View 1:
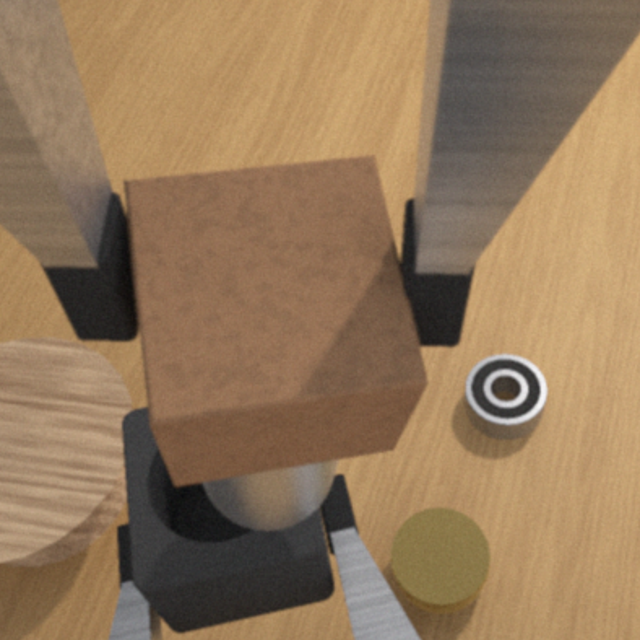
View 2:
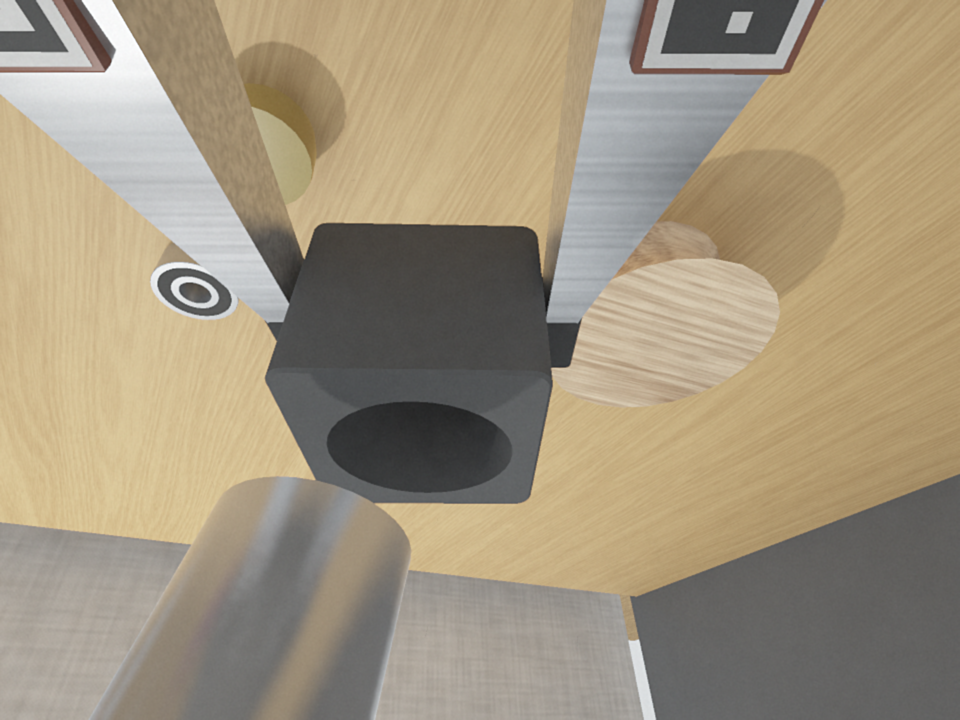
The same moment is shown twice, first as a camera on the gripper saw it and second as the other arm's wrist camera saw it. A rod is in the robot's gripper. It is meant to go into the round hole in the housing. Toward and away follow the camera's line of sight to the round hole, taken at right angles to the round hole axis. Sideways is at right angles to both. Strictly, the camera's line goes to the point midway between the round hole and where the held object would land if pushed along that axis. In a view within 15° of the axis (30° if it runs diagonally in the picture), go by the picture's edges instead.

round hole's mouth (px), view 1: [217, 474]
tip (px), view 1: [268, 463]
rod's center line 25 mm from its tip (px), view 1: [268, 430]
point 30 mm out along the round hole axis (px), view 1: [193, 417]
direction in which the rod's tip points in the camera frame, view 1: [-0.11, 0.38, 0.92]
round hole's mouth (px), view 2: [420, 453]
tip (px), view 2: [314, 539]
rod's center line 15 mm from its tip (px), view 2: [273, 642]
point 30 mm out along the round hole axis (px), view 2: [405, 624]
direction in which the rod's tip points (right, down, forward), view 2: [0.09, -0.62, 0.78]
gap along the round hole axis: 20 mm
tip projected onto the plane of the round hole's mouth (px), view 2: [337, 425]
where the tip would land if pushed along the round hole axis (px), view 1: [278, 498]

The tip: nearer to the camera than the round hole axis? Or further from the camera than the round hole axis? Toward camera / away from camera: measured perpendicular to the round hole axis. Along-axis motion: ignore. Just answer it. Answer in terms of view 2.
nearer

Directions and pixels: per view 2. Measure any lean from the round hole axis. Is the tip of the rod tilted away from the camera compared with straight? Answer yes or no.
yes

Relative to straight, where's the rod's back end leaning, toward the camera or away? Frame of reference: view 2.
It's leaning toward the camera.

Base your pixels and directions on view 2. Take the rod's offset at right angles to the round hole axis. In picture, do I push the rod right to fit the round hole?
Yes
